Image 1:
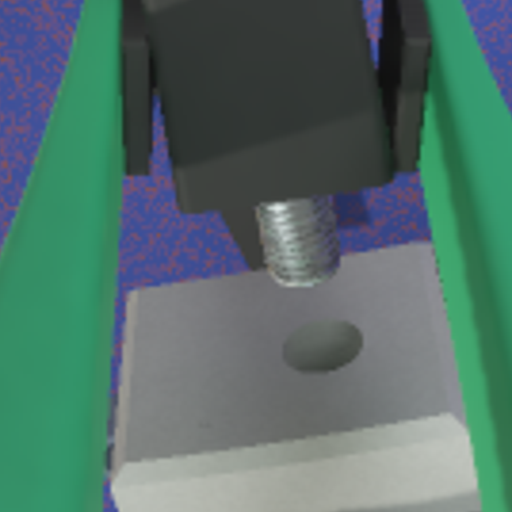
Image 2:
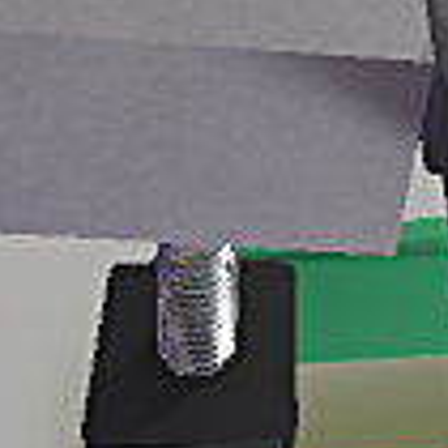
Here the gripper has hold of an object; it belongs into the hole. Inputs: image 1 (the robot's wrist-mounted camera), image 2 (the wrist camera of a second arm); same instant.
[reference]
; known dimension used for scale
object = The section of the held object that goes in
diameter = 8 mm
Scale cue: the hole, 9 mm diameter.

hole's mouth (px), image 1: (322, 345)
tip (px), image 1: (304, 263)
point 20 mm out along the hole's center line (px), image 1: (290, 201)
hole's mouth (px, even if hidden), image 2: (208, 131)
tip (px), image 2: (197, 221)
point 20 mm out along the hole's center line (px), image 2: (192, 281)
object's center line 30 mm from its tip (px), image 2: (196, 429)
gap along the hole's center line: 11.6 mm
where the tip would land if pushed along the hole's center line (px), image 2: (206, 131)
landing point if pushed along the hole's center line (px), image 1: (322, 345)

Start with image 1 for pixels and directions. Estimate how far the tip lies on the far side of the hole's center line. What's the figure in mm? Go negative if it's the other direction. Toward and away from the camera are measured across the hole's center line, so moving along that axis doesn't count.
+0.1

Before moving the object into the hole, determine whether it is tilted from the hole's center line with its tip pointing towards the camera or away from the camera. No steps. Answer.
away

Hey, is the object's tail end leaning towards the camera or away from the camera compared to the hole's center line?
towards
